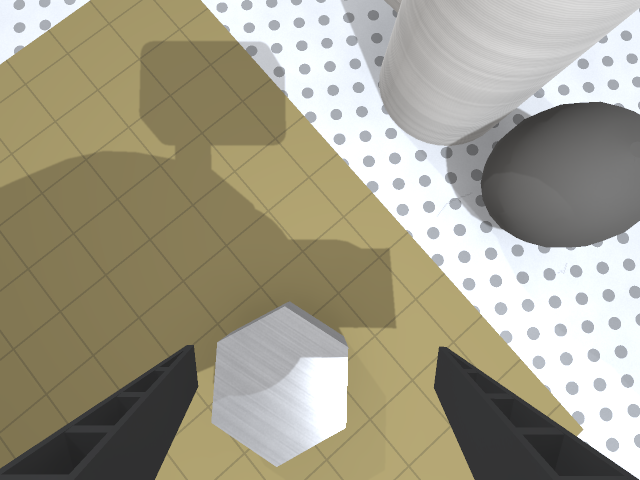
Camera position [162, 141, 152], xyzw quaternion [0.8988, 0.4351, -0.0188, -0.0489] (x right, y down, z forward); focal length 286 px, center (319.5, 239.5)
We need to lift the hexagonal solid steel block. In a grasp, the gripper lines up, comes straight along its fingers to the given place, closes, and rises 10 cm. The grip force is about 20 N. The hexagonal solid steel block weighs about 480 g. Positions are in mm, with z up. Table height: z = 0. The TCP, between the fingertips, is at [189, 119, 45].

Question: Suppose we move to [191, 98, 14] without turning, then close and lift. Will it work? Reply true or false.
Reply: true
